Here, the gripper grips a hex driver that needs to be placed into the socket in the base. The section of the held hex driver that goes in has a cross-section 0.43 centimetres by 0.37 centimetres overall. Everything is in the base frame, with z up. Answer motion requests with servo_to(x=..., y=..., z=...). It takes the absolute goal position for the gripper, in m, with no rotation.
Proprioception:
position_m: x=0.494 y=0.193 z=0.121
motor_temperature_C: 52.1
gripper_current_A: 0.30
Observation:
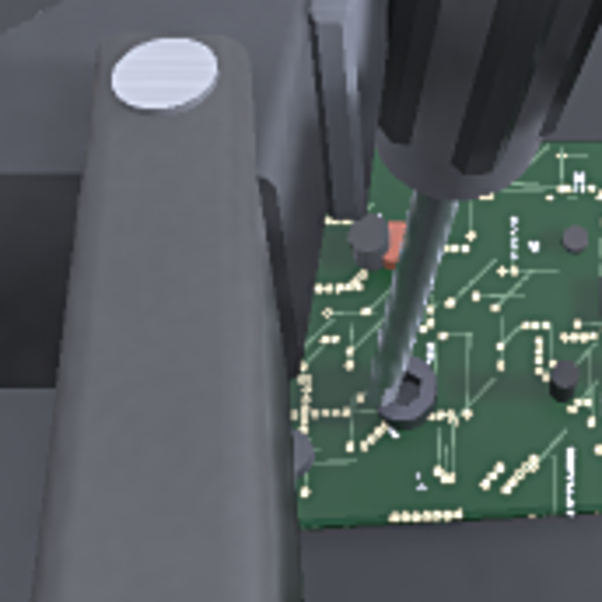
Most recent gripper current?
0.30 A
